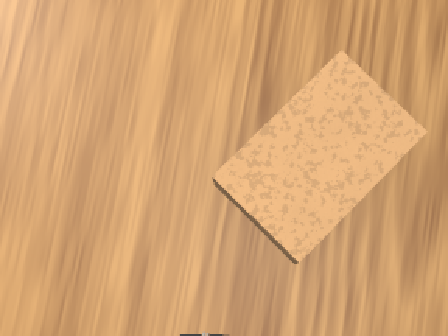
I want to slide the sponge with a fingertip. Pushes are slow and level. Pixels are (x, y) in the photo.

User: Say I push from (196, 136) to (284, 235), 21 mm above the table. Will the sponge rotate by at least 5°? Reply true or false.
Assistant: true
